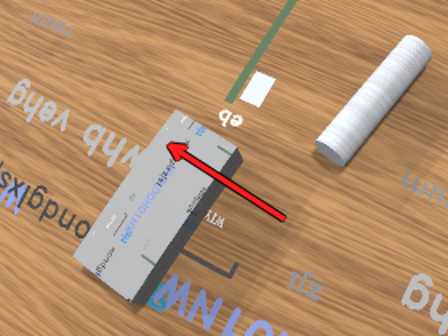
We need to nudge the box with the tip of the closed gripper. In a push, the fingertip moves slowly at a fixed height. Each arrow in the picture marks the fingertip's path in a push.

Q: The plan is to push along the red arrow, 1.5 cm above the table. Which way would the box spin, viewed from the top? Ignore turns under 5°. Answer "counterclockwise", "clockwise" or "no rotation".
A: counterclockwise
